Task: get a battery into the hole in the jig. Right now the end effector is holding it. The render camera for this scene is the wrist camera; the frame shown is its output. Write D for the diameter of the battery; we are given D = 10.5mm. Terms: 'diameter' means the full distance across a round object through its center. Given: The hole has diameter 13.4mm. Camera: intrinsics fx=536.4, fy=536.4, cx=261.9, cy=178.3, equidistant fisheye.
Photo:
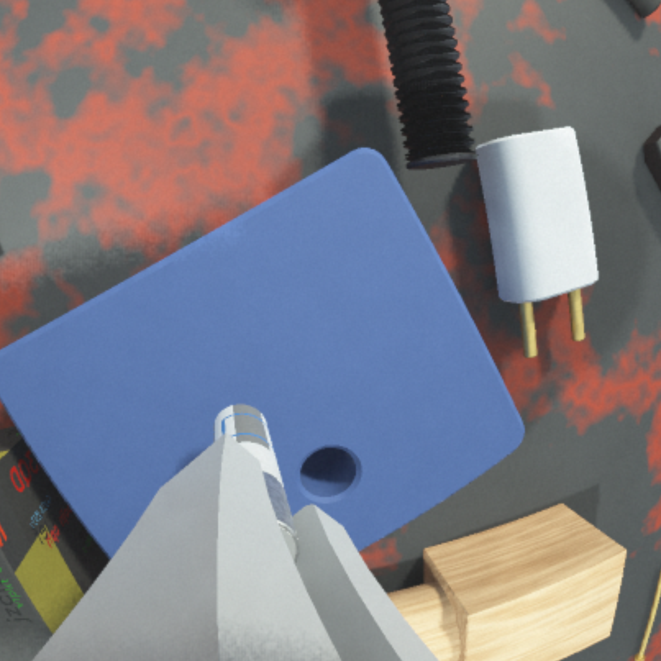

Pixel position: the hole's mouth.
[329, 474]
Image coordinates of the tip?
[240, 428]
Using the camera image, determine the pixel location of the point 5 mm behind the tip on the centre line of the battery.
[241, 437]
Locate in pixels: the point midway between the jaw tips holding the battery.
[252, 507]
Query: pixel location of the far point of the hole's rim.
[335, 497]
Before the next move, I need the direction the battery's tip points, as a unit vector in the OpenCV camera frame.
[-0.09, 0.09, 0.99]
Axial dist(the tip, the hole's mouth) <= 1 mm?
No
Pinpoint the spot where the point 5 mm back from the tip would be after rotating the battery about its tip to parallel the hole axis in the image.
[240, 437]
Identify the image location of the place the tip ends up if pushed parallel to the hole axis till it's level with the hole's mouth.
[238, 407]
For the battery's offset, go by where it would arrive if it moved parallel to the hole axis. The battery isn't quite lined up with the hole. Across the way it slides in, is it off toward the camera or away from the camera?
toward
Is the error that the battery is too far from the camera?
No
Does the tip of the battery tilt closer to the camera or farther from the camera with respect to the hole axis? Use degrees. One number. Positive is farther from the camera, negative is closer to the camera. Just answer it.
-1.5
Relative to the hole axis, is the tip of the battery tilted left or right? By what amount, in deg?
Left, 0.8 degrees
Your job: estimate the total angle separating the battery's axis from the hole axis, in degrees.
1.7 degrees
